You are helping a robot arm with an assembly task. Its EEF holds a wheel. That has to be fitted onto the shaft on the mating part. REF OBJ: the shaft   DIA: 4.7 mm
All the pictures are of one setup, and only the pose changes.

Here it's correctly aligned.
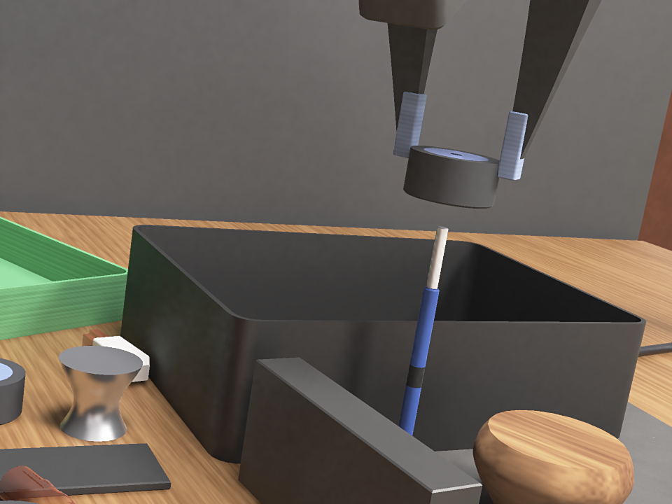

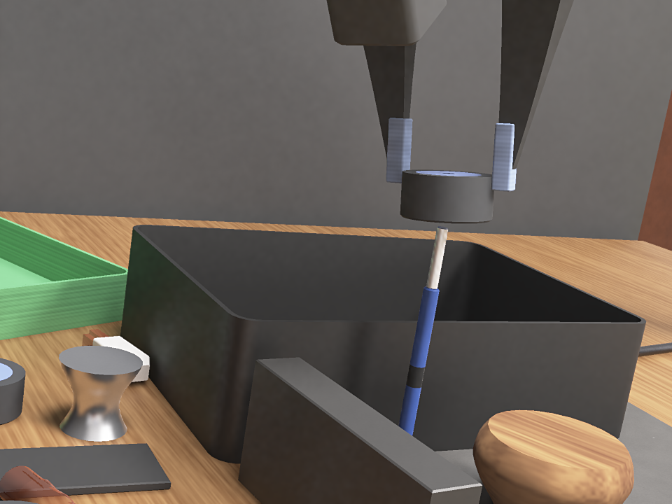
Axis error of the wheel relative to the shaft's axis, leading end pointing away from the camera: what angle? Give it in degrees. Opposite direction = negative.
-3
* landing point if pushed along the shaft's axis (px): (443, 228)

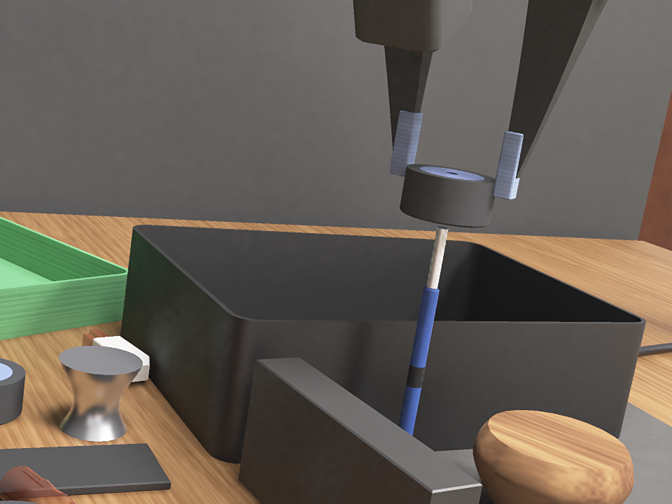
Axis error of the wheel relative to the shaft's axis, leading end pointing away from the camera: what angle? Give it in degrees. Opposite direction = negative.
0
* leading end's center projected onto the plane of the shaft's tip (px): (442, 227)
